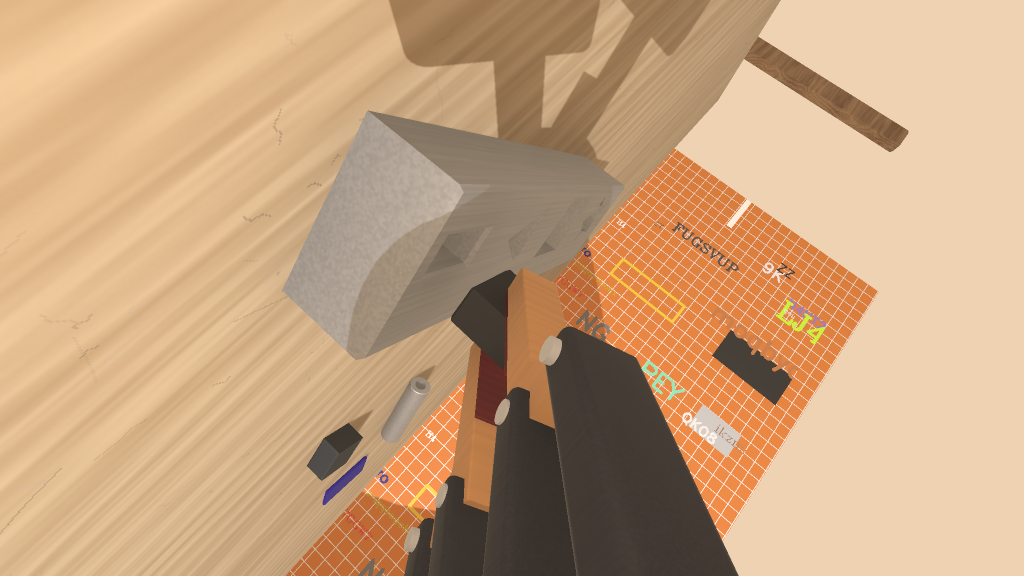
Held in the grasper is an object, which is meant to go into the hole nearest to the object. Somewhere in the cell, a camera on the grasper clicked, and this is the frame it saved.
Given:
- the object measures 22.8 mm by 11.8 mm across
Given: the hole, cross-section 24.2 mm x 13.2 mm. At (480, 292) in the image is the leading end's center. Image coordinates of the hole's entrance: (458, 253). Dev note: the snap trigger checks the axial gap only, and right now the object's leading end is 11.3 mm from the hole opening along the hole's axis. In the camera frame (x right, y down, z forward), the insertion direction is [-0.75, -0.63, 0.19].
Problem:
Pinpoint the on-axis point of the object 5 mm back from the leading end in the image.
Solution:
(493, 304)

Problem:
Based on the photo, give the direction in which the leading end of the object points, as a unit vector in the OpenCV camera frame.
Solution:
[-0.74, -0.66, 0.15]

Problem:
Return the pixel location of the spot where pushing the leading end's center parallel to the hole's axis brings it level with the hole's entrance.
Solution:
(450, 266)

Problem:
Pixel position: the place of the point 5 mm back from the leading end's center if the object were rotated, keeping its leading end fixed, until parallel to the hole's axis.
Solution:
(493, 303)

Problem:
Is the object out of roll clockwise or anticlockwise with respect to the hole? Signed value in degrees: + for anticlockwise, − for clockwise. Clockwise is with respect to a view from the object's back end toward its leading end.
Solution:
+3

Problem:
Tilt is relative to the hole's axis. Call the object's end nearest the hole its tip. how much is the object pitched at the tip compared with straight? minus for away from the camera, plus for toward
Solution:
+2°

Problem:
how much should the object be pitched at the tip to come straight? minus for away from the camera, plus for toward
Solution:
-2°

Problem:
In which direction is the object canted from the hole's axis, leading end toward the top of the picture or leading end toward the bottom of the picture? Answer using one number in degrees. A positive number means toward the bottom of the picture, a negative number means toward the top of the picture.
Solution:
-2

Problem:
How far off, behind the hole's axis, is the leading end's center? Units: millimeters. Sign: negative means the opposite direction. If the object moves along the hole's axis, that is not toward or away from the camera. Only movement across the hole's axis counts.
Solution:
+2

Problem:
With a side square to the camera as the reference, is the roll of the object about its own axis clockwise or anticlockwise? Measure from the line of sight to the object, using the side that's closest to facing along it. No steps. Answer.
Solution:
Anticlockwise
